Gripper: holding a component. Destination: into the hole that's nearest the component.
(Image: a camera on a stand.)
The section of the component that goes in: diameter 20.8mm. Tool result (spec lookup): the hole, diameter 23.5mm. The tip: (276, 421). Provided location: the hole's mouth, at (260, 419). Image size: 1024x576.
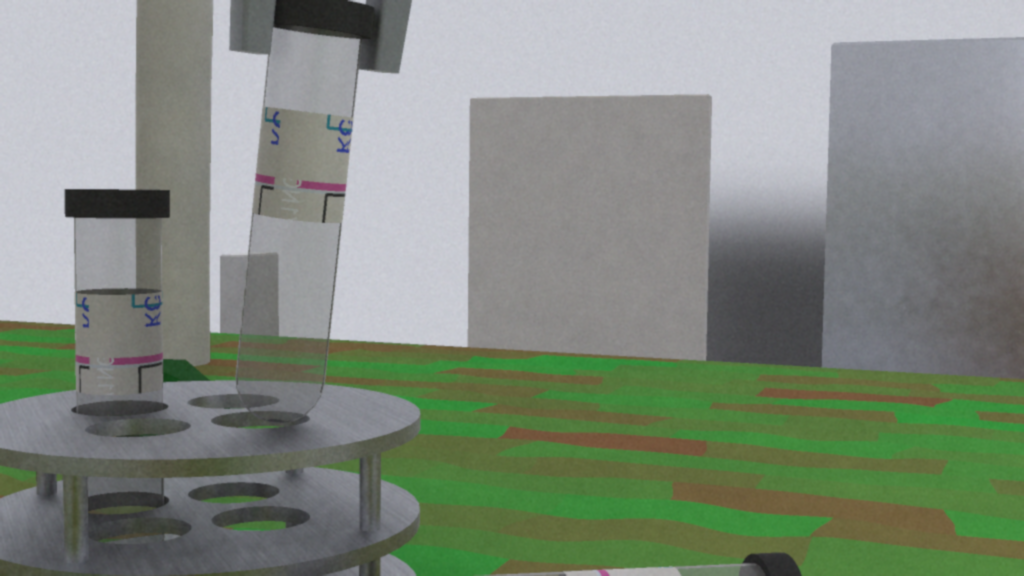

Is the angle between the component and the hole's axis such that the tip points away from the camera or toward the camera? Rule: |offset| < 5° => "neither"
neither

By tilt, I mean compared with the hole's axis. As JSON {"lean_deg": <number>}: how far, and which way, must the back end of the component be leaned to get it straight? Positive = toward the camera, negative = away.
{"lean_deg": -3}

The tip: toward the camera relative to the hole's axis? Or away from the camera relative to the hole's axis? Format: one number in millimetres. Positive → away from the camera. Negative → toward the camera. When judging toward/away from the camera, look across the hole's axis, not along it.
-5.1

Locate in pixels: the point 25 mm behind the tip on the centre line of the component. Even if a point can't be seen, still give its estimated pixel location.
(286, 317)

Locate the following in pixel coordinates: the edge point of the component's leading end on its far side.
(276, 419)

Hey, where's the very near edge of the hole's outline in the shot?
(260, 428)

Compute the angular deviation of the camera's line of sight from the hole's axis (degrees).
80°

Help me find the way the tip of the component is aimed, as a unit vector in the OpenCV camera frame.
[-0.12, 0.99, 0.11]

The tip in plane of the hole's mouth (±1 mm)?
yes

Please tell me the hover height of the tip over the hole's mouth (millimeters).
0.4 mm

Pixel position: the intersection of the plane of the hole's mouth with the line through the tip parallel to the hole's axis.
(276, 422)

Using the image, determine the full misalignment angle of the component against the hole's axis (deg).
7°
